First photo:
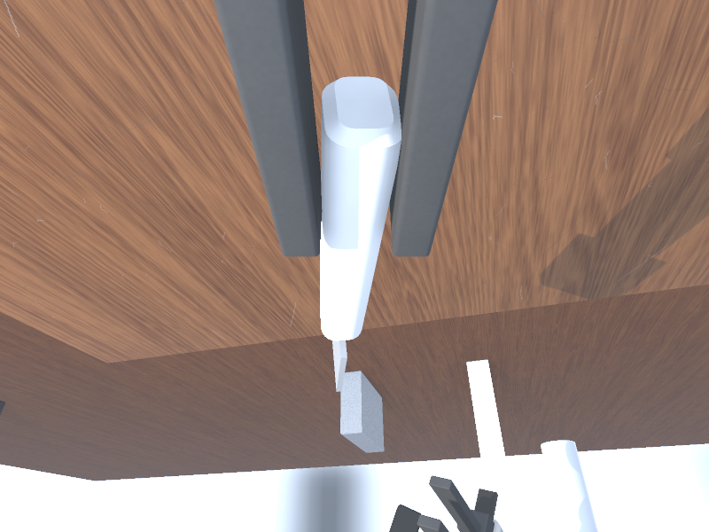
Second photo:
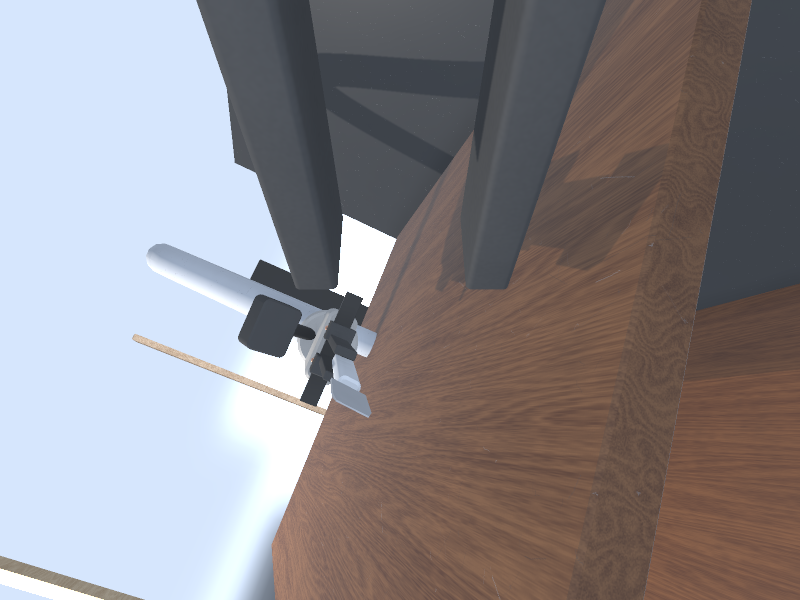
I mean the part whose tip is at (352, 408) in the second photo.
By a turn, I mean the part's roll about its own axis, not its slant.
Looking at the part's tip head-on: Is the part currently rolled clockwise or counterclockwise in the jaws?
Clockwise

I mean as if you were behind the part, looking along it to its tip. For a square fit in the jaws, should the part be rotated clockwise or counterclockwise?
Clockwise

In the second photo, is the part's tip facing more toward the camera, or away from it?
Toward

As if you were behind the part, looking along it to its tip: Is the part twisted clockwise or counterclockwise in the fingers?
Counterclockwise
